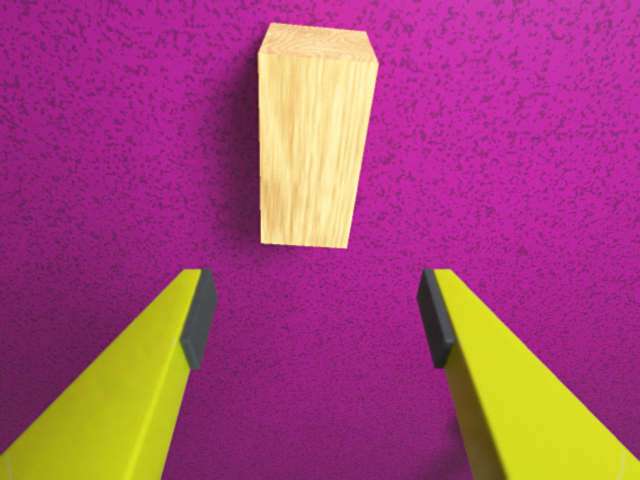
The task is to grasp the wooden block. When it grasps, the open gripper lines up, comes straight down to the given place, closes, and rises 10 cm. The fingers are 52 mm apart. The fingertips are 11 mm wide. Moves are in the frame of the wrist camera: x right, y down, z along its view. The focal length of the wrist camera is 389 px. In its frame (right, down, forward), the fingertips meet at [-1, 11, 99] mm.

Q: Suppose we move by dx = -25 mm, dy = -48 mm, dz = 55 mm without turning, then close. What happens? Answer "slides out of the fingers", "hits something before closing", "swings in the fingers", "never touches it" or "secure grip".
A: hits something before closing
